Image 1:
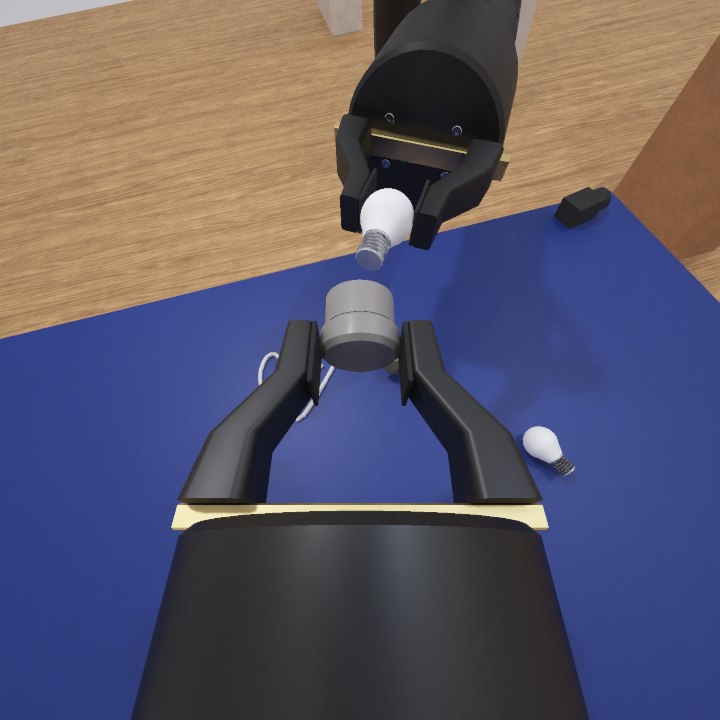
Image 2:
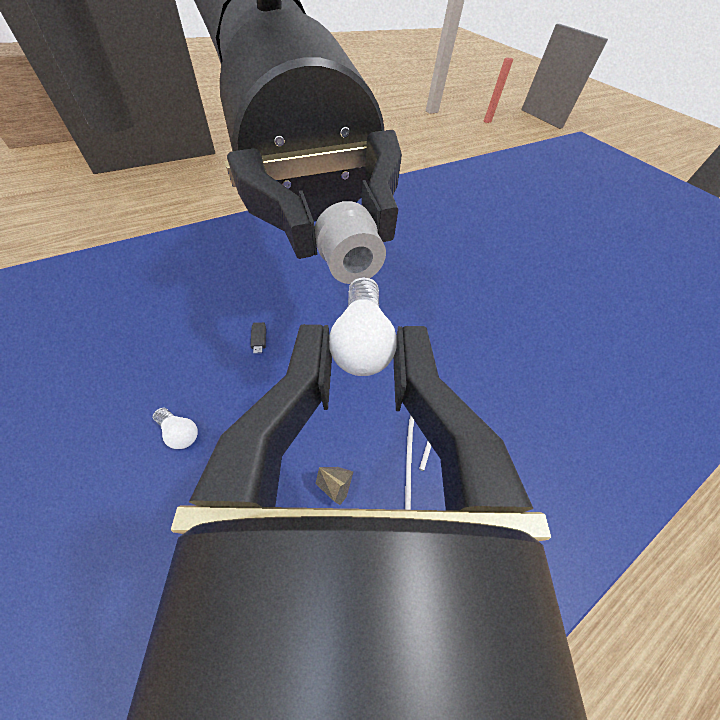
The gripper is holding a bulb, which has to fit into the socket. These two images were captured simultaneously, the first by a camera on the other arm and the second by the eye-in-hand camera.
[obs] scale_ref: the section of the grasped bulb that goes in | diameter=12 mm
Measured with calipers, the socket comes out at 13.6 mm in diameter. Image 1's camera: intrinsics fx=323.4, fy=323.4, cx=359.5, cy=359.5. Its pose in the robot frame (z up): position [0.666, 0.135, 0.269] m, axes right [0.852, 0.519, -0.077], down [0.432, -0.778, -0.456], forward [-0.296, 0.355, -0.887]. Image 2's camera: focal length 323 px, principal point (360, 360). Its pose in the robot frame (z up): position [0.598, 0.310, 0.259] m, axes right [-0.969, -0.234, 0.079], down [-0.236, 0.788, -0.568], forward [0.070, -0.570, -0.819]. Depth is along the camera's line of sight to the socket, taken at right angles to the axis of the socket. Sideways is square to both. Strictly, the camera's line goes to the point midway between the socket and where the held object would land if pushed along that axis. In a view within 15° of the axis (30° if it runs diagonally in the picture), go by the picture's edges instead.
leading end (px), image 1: (368, 260)
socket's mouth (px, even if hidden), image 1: (359, 301)
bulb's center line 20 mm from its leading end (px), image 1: (382, 228)
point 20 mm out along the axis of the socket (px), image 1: (359, 261)
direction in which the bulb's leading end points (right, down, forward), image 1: [-0.32, 0.84, -0.44]
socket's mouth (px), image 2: (358, 260)
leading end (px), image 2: (363, 288)
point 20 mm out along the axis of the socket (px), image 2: (373, 290)
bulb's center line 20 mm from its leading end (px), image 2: (363, 328)
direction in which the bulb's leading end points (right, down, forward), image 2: [0.02, -0.84, 0.54]
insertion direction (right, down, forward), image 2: [-0.31, -0.78, 0.55]
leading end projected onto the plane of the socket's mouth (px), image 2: (349, 259)
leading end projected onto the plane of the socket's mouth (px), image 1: (369, 299)

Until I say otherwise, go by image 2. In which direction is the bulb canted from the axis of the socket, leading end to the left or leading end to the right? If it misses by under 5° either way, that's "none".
right

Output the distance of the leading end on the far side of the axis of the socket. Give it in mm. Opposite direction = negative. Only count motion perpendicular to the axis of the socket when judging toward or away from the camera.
-2.8

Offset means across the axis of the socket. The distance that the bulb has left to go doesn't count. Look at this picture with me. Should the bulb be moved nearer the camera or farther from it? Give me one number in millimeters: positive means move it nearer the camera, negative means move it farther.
-2.8 mm

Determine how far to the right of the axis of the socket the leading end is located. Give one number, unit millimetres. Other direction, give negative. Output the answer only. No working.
-3.0

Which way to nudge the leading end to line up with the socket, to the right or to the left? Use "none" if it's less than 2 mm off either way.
right

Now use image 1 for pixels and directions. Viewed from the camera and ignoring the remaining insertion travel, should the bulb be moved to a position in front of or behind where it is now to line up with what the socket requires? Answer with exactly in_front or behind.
behind

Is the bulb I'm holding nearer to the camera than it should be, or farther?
It's nearer than it should be.

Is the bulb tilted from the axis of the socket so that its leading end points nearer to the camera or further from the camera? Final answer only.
nearer

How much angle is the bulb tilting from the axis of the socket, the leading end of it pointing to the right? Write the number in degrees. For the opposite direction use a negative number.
-19

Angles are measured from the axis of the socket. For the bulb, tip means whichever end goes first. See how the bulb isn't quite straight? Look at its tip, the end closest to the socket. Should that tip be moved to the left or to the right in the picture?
Right
